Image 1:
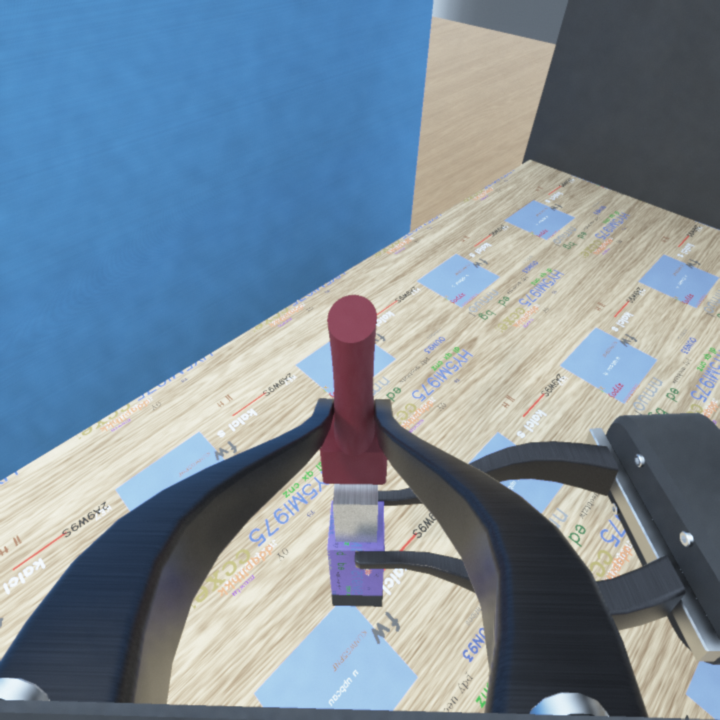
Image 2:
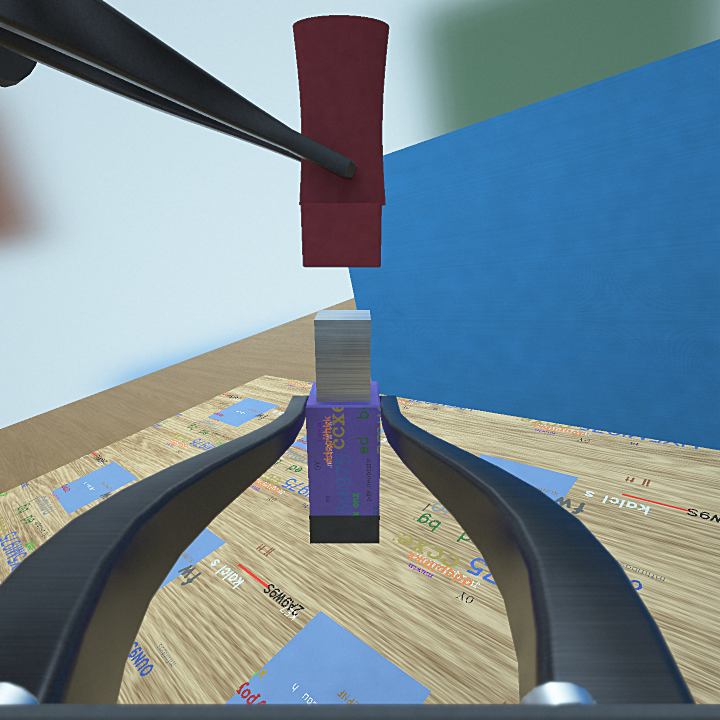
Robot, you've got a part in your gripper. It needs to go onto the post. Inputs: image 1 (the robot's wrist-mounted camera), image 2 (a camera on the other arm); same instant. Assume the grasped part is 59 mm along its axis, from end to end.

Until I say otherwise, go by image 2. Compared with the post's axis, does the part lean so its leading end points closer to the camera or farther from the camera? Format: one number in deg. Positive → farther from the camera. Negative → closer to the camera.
0

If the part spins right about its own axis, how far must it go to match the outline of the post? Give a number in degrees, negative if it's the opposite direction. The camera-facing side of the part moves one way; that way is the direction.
0
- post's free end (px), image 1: [356, 485]
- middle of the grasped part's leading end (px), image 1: [355, 459]
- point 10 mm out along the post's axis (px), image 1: [355, 468]
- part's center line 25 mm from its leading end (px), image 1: [354, 408]
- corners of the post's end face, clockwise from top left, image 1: [335, 468], [377, 468], [378, 505], [332, 504]
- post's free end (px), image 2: [343, 314]
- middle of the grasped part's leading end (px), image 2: [342, 264]
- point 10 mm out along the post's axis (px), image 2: [343, 281]
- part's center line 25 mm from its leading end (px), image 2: [342, 171]
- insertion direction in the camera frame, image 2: [0.00, 0.95, 0.30]
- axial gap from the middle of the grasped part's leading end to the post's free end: 15 mm
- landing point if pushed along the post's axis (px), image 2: [343, 314]
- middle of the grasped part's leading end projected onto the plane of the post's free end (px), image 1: [355, 485]
